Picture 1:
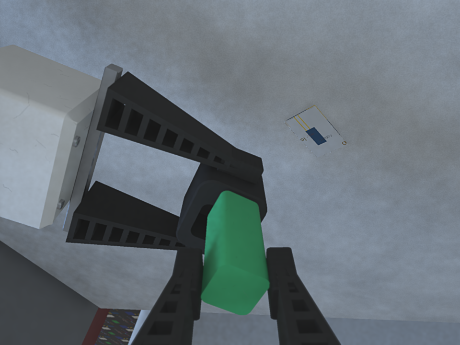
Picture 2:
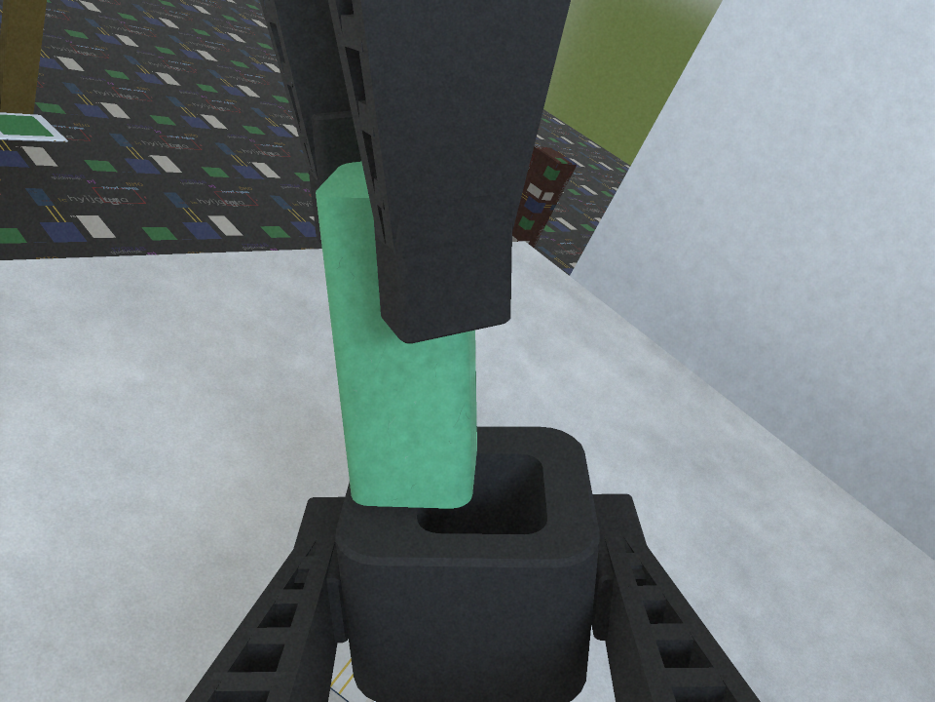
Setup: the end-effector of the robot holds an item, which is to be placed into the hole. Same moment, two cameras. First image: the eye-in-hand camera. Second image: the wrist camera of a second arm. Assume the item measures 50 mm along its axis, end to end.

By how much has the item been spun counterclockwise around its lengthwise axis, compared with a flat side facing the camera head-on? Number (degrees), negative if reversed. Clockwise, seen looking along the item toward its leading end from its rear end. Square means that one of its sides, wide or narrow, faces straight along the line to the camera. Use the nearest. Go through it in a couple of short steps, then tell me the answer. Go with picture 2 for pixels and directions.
Across its leading end, its midline runs from [359, 467] to [474, 470]
Square to the camera, that would run from [358, 473] to [474, 464]
So it's rolled about 10° clockwise
=> -10
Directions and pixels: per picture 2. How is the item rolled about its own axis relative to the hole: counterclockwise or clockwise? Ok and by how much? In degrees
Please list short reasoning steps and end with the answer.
Across its leading end, its midline runs from [359, 467] to [474, 470]
Matched to the hole, that would run from [359, 469] to [475, 469]
So it's rolled about 2° clockwise
=> clockwise, 2°
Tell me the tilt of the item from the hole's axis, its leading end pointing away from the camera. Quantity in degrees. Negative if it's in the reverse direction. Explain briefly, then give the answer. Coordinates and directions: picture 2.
If it were straight, the item would be seen about 53° from end-on
It's seen about 53° from end-on
Its rear end leans 53 - 53 = 0°
=> 0
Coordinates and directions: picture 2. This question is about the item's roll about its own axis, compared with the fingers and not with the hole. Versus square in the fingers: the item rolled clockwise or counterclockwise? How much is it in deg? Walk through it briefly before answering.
Across its leading end, its midline runs from [359, 467] to [474, 470]
Square in the fingers, that would run from [360, 485] to [469, 454]
So it's rolled about 29° clockwise
=> clockwise, 29°
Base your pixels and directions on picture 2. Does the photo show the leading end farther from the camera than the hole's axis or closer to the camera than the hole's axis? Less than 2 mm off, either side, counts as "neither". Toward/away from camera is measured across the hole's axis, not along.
farther
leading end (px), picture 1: [232, 212]
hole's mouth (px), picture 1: [215, 225]
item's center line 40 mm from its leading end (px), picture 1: [234, 271]
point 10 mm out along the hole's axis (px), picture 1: [214, 238]
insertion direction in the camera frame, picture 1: [0.00, -0.46, 0.89]
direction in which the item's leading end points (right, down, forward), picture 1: [-0.01, -0.46, 0.89]
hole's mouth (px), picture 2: [482, 490]
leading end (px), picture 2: [416, 469]
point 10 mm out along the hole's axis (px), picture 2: [482, 440]
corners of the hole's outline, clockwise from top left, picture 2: [425, 453], [541, 454], [549, 534], [414, 533]
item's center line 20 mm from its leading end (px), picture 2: [410, 365]
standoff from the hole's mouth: 1.2 mm
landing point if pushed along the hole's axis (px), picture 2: [417, 474]
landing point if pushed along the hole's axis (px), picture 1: [232, 211]
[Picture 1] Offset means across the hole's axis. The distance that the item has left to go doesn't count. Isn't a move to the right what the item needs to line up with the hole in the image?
No
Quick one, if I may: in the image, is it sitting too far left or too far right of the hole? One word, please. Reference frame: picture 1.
right
